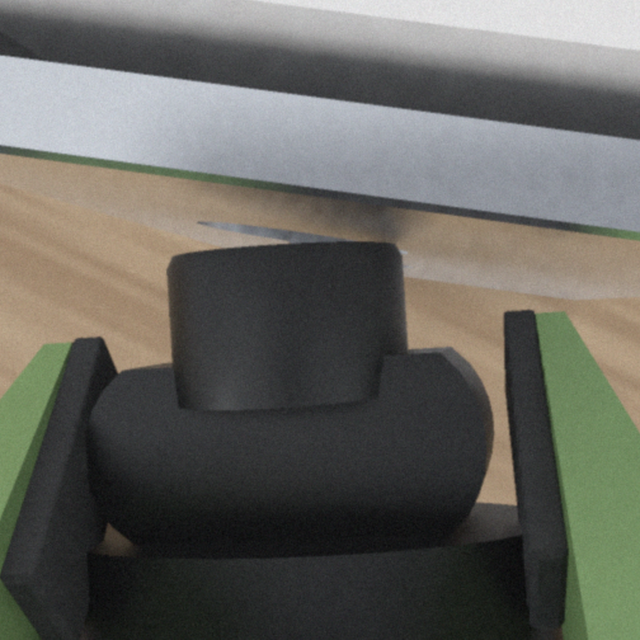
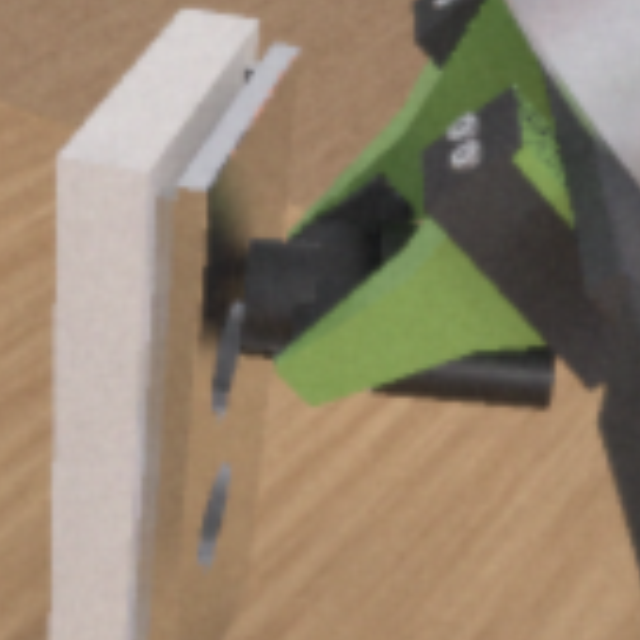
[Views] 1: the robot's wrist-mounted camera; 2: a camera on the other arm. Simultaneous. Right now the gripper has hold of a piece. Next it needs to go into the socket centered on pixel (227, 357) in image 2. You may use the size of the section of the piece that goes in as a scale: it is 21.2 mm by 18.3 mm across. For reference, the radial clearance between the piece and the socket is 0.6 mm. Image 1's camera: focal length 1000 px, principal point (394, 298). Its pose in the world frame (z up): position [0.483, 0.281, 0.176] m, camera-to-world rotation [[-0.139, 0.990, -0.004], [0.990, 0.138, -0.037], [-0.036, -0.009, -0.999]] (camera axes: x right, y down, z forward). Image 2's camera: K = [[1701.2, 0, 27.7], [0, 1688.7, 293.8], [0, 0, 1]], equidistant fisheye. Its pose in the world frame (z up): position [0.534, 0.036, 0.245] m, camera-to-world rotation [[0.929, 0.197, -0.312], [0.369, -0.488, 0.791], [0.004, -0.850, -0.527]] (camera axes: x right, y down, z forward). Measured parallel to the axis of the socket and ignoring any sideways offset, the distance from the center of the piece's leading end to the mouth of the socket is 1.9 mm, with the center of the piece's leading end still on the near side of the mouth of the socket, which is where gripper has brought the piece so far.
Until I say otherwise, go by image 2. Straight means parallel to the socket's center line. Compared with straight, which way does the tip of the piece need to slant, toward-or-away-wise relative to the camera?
Away from the camera

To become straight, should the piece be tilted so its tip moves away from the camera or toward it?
It should be tilted so its tip moves away from the camera.

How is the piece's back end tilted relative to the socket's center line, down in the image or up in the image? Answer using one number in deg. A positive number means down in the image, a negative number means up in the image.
-6

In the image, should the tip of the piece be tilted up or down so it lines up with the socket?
up

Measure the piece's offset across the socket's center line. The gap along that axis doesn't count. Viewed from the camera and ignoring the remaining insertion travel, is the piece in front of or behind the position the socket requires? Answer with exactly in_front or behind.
in_front

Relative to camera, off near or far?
Near

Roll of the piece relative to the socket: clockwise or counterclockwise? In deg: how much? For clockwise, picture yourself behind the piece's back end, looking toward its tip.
7 degrees counterclockwise

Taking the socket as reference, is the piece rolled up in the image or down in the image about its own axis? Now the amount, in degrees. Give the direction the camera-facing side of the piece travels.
7 degrees down
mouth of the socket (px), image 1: (303, 238)
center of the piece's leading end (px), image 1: (285, 251)
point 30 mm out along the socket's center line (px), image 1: (258, 562)
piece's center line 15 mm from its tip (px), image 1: (297, 443)
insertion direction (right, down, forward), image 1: [0.14, -0.99, 0.00]
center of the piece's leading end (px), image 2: (245, 291)
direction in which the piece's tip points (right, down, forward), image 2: [-0.98, -0.10, 0.15]
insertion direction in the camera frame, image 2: [-0.93, -0.20, 0.31]
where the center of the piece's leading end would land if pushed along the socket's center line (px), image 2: (234, 289)
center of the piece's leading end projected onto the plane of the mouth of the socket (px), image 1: (288, 227)

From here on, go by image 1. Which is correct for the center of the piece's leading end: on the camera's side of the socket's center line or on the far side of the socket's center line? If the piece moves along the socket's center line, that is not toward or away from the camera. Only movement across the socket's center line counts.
camera's side

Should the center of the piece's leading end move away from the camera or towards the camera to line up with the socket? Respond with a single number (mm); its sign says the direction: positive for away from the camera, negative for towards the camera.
+13

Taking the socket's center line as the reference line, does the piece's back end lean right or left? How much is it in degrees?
11 degrees right

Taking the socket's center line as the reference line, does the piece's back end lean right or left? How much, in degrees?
11 degrees right
